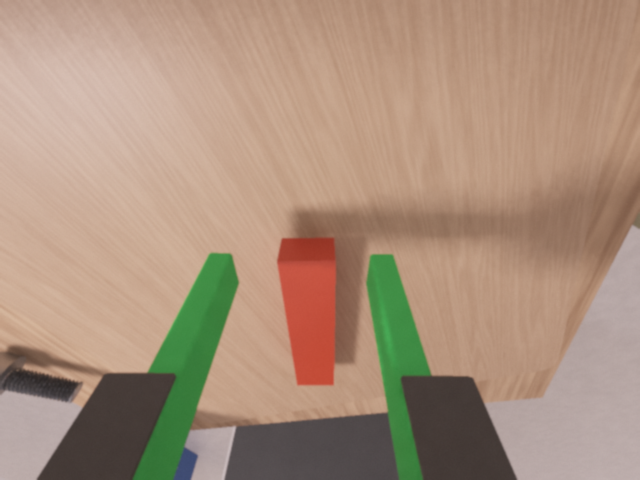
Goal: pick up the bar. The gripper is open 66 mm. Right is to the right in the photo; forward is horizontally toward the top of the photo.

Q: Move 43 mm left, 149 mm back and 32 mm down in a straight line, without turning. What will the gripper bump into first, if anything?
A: The bar
